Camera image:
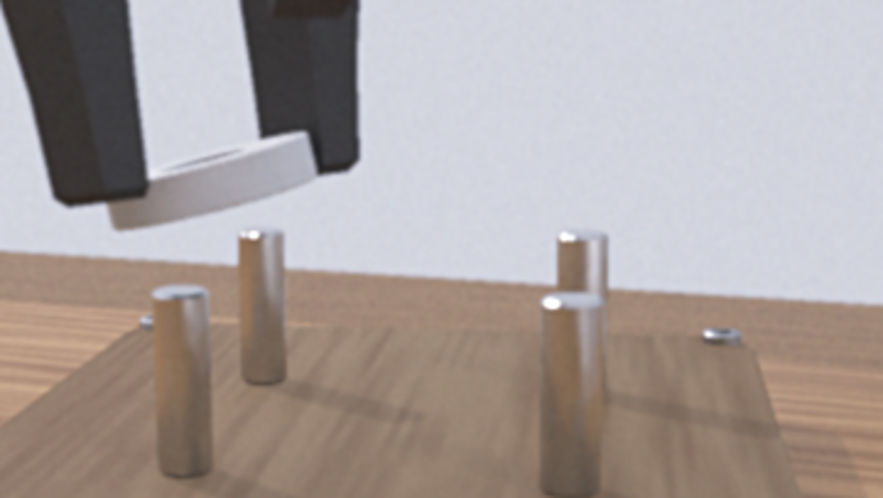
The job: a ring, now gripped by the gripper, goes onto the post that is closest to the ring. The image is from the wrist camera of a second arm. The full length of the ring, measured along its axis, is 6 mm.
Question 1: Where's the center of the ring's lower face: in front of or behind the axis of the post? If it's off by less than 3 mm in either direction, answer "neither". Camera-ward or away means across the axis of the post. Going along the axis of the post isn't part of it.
in front

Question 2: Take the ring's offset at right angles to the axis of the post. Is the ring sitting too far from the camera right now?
No

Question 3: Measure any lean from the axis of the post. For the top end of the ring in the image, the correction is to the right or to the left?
right

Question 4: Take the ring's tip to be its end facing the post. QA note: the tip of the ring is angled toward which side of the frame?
Right

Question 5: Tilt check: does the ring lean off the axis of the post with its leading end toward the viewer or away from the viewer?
toward

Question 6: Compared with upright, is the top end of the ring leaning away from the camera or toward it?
away

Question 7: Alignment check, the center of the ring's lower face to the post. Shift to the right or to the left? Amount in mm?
left, 5.3 mm

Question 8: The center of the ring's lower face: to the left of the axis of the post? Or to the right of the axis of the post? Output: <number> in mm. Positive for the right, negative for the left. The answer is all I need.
5.3

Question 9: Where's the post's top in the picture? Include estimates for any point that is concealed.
(179, 290)

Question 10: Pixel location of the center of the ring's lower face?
(214, 203)

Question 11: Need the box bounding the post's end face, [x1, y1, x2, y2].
[155, 285, 204, 294]

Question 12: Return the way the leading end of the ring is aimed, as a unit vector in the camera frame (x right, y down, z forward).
[0.26, 0.96, 0.12]

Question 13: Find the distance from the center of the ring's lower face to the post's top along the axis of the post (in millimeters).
14.1 mm

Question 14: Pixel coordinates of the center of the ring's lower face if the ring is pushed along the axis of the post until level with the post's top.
(217, 304)

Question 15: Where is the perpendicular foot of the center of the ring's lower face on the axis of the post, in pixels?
(176, 193)
